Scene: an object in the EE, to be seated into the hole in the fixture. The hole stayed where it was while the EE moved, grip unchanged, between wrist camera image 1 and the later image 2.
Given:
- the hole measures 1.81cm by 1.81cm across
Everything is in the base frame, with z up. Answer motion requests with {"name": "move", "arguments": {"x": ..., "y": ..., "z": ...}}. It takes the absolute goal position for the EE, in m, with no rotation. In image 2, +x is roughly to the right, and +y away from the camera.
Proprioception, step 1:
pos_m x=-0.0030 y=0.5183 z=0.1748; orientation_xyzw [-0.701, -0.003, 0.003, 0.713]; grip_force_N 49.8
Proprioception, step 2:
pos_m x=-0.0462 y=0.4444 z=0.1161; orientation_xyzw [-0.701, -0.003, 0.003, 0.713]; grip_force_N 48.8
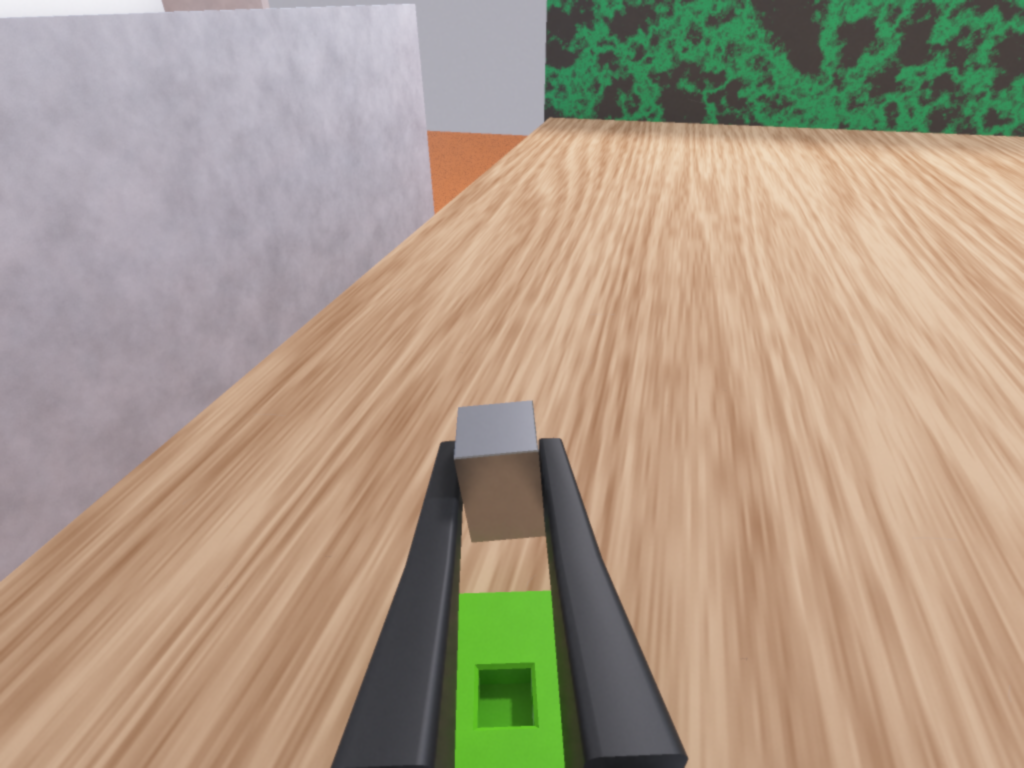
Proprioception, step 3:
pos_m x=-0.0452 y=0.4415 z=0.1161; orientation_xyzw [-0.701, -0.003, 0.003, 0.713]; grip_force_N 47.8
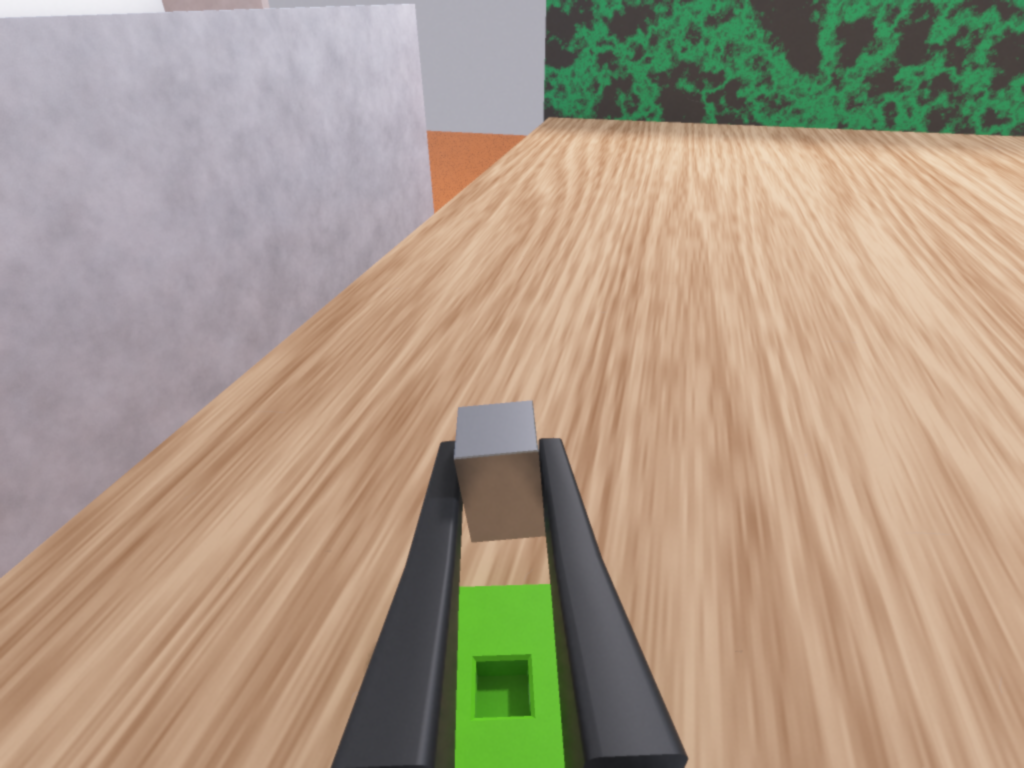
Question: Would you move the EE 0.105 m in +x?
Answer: {"name": "move", "arguments": {"x": 0.0598, "y": 0.4415, "z": 0.1161}}
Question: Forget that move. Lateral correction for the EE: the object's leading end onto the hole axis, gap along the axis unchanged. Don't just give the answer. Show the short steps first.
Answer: Now at x=-0.0452 y=0.4415 z=0.1161
Move by x=-0.0028 y=-0.0001 z=0.0000
x: -0.0452 - 0.0028 = -0.0480
y: 0.4415 - 0.0001 = 0.4414
z: 0.1161 + 0.0000 = 0.1161
So: {"name": "move", "arguments": {"x": -0.0480, "y": 0.4414, "z": 0.1161}}
